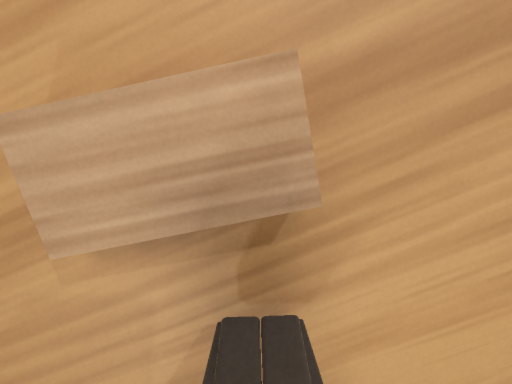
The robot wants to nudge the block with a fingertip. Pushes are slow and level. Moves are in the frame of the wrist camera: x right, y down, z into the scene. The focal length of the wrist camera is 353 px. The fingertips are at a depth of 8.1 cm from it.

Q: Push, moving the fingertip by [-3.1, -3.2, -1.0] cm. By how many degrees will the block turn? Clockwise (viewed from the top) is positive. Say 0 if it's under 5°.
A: 29

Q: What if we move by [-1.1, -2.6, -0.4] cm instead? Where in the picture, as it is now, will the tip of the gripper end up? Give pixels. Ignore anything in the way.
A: [208, 224]
